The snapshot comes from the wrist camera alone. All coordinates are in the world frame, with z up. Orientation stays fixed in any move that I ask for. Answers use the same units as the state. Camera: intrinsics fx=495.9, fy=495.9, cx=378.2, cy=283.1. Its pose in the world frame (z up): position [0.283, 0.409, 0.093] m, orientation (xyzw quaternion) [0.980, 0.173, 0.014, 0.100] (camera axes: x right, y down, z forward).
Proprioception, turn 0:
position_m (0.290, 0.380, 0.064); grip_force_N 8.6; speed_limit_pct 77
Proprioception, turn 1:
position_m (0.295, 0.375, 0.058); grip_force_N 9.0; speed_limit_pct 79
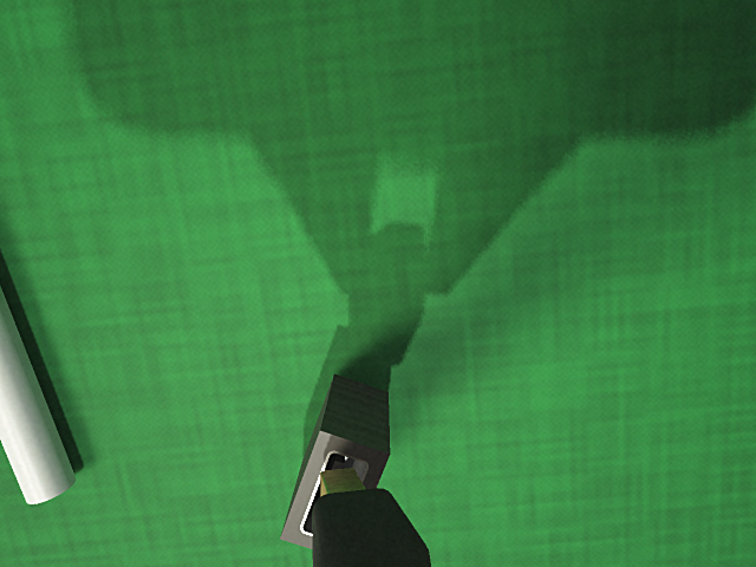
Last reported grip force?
9.0 N

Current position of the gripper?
(0.295, 0.375, 0.058)

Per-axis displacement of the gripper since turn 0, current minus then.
(0.005, -0.005, -0.006)

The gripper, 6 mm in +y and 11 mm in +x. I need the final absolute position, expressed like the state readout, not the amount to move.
(0.306, 0.381, 0.058)
